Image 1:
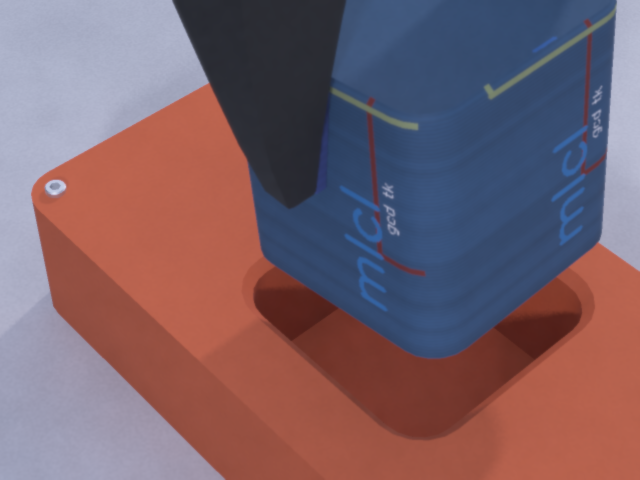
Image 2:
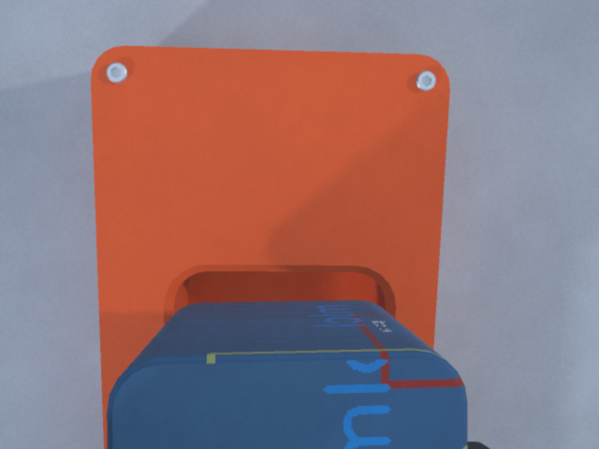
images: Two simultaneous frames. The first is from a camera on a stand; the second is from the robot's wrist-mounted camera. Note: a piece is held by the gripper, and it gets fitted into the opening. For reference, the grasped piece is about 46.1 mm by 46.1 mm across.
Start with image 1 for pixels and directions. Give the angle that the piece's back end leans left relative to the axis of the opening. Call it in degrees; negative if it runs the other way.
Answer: 7
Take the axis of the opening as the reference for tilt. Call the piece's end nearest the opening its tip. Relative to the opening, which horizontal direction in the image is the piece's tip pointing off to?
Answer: Right
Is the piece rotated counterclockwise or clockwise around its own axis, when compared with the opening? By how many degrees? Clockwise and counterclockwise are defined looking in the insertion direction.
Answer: 1 degree counterclockwise
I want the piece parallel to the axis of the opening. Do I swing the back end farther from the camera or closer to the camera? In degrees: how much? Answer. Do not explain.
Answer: 6 degrees closer
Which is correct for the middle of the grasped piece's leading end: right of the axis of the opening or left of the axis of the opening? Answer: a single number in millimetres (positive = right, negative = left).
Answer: 1
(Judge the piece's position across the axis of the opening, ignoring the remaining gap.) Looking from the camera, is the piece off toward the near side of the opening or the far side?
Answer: Near side
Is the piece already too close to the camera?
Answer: Yes
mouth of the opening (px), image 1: (417,293)
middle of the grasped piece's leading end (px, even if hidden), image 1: (429,240)
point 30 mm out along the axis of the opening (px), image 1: (430,176)
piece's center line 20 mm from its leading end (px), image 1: (425,149)
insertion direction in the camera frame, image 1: [-0.02, 0.68, 0.73]
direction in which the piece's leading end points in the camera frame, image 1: [0.09, 0.76, 0.64]
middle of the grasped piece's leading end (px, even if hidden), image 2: (281,413)
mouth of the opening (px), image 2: (279,375)
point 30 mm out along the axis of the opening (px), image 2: (283,445)
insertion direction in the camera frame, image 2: [-0.06, -0.18, 0.98]
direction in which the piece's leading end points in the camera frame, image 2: [-0.06, -0.02, 1.00]
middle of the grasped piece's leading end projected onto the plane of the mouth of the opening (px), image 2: (279,381)
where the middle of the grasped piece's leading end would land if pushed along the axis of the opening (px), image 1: (423,298)
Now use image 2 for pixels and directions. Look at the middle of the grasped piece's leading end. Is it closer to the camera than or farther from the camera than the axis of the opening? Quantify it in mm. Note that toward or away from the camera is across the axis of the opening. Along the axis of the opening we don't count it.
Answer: 1 mm farther
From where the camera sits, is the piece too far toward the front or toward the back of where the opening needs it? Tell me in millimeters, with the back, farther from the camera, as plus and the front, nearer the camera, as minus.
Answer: +1 mm
